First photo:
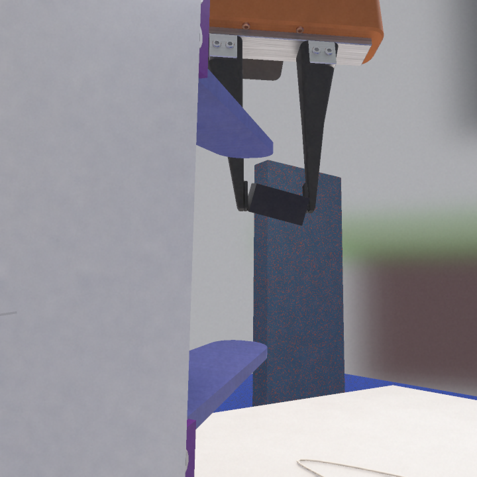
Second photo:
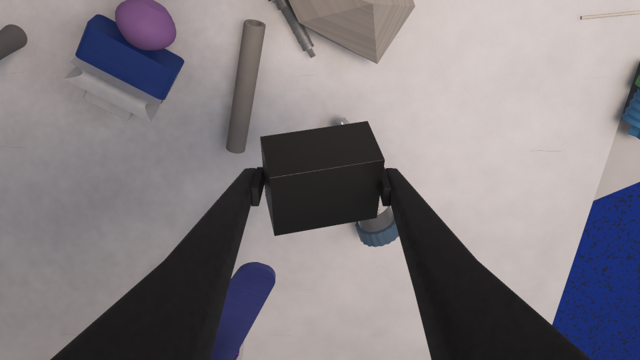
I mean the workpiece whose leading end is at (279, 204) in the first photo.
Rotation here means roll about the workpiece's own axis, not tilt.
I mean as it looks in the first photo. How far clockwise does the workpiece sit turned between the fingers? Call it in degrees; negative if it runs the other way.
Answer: 13
